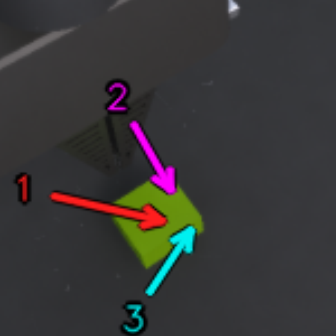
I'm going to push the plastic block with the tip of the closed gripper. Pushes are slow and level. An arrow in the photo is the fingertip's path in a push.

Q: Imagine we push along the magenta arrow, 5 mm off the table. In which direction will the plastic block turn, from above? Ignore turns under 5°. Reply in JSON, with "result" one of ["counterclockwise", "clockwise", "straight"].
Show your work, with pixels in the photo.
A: The push goes from (134, 124) to (171, 189).
In the photo, it goes mostly down.
The center of mass is at (156, 218).
The push's line passes right of the center of mass.
Pushing down, right of the center of mass, turns it clockwise.
Answer: {"result": "clockwise"}
